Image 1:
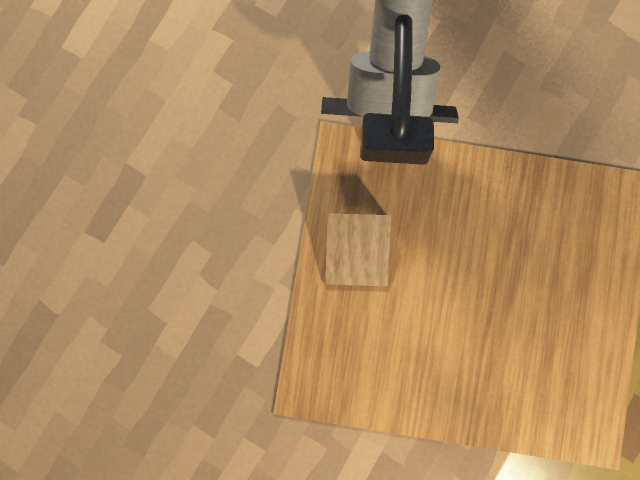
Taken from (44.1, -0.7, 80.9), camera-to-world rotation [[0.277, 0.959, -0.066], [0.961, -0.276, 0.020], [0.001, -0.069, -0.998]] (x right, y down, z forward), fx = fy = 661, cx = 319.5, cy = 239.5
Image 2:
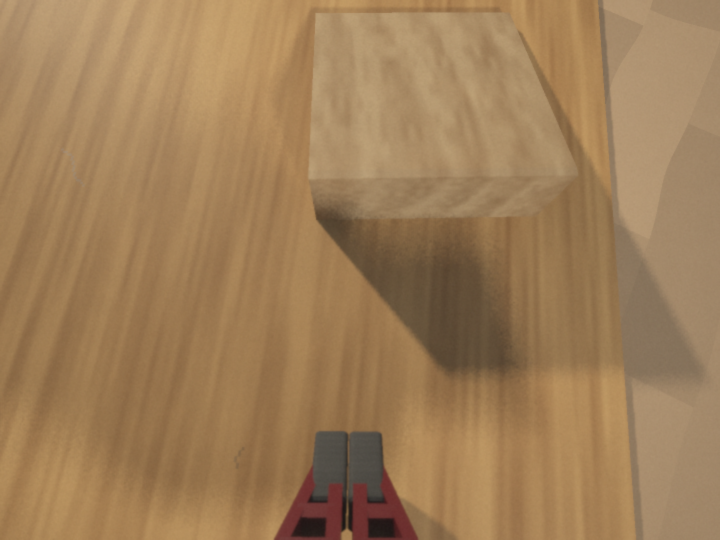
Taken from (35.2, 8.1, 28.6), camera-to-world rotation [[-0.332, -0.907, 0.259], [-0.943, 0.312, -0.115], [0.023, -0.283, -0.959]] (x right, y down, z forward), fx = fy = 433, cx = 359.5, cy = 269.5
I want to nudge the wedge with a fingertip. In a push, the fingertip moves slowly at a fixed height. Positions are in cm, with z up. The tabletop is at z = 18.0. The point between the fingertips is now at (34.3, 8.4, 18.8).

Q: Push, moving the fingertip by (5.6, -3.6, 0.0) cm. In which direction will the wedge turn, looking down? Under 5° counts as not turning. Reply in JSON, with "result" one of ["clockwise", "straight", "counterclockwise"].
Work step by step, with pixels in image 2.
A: The push goes from (348, 447) to (411, 172).
In image 2, it goes mostly up.
The center of mass is at (425, 120).
The push's line passes through the center of mass.
Pushing up, through the center of mass, slides it with almost no turn.
Answer: {"result": "straight"}

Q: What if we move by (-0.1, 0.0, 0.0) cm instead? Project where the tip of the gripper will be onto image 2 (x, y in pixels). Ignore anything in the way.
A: (350, 450)

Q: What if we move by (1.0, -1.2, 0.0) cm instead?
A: (387, 381)

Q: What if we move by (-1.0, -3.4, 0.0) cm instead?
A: (513, 437)
